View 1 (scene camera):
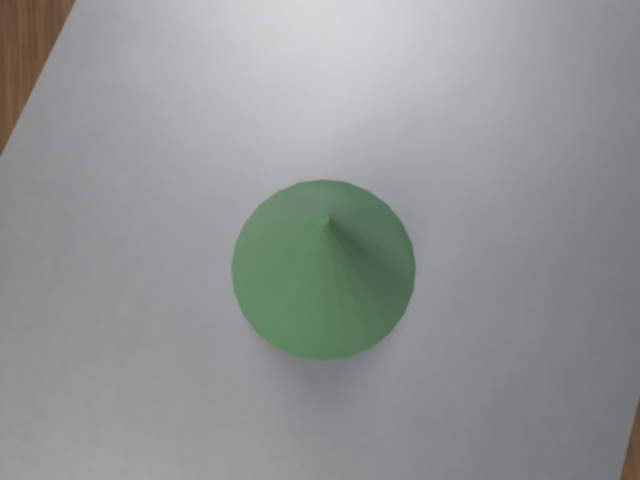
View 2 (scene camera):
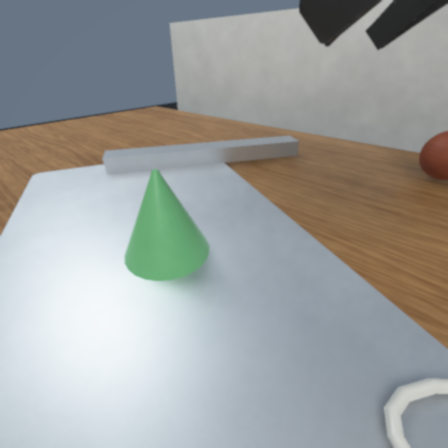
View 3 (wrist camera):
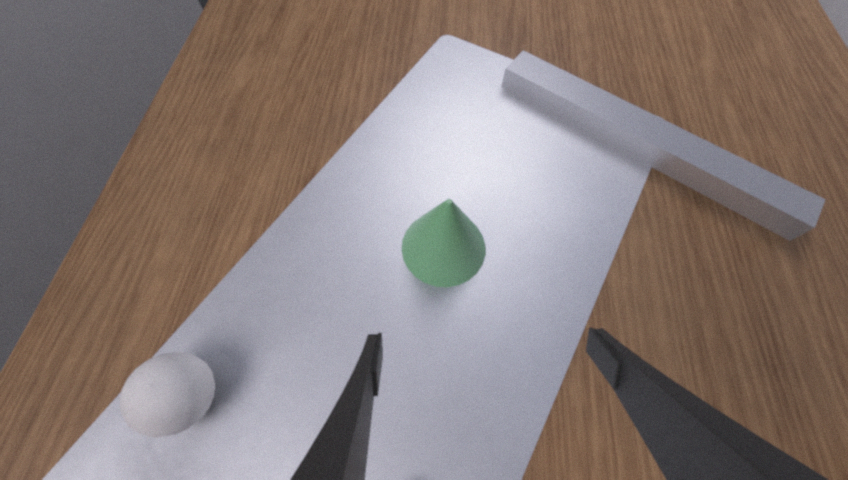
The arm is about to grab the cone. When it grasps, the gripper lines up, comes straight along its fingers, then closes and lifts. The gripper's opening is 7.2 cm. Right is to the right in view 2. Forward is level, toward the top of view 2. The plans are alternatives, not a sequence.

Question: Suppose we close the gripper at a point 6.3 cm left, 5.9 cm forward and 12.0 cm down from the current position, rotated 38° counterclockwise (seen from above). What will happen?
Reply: It slips out as the fingers close.

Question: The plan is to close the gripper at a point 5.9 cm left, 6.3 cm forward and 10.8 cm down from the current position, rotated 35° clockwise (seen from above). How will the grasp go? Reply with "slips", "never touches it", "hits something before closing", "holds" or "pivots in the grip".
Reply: hits something before closing

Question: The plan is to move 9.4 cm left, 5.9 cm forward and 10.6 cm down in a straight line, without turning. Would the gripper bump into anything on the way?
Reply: No

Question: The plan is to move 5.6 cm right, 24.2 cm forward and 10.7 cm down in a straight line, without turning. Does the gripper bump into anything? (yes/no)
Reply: no
